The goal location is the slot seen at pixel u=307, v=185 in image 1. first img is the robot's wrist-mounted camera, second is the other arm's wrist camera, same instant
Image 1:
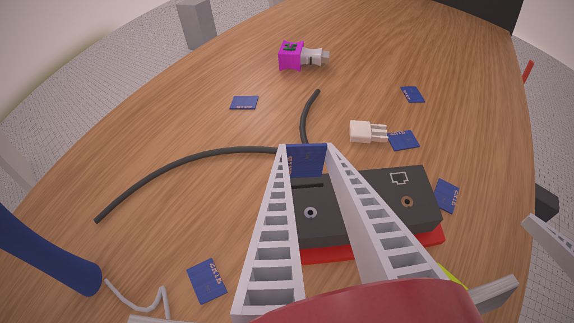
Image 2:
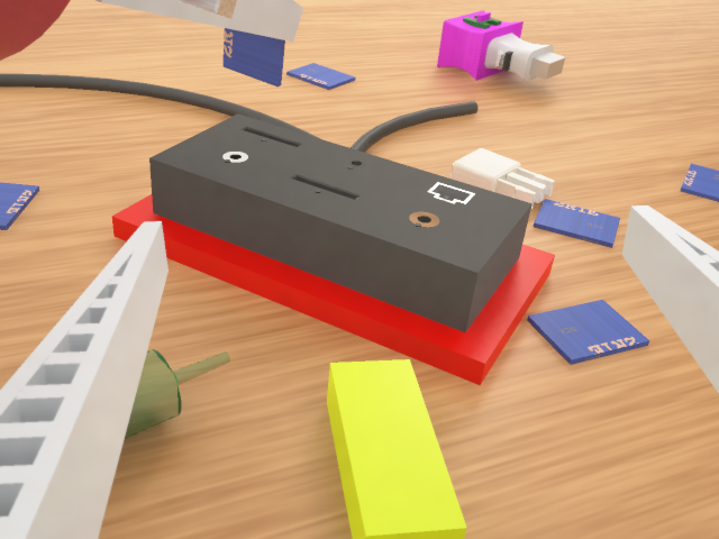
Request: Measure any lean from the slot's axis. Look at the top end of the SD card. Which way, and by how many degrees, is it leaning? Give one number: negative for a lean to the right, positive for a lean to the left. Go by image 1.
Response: -4°
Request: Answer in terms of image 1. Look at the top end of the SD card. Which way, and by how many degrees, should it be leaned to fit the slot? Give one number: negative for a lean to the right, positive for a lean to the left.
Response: +4°
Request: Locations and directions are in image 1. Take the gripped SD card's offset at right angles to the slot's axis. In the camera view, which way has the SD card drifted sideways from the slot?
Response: To the left
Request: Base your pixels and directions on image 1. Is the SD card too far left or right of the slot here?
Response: left
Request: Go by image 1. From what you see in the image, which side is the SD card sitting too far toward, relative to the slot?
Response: The left
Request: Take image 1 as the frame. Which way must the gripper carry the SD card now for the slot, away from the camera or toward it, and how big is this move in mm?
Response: Away from the camera, 9 mm.
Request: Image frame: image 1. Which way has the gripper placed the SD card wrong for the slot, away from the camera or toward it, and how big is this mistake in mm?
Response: Toward the camera, 9 mm.
